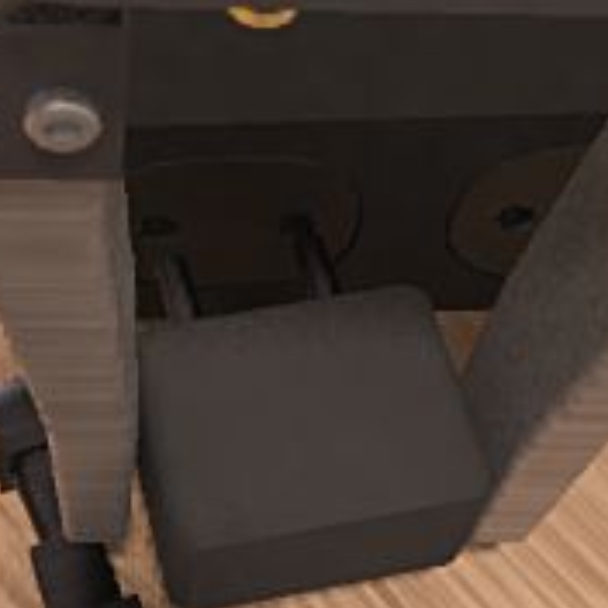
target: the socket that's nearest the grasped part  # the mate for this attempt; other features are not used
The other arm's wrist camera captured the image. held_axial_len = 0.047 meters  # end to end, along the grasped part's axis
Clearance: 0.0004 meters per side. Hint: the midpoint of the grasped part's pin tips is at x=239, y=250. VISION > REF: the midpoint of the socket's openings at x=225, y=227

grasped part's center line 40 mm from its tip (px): x=317, y=509
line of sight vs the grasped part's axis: 56°
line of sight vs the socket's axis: 54°
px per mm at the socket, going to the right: 7.3
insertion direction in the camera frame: [-0.01, -0.89, 0.46]
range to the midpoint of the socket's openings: 21.0 cm
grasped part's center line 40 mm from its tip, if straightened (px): x=252, y=517
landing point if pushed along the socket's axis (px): x=237, y=222

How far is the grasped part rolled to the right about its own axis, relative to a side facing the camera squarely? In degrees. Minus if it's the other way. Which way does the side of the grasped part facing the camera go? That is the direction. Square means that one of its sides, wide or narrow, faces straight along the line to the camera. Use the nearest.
14

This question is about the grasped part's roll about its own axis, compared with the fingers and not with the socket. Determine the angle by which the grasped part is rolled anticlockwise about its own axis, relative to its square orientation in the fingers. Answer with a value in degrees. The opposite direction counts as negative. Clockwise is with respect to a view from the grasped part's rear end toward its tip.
2

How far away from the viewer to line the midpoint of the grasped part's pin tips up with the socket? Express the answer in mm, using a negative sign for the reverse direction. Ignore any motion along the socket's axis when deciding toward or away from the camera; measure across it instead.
0.9

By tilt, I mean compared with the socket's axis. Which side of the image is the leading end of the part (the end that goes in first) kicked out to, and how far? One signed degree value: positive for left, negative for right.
11°

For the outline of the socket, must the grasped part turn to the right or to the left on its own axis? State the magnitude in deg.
left, 3°
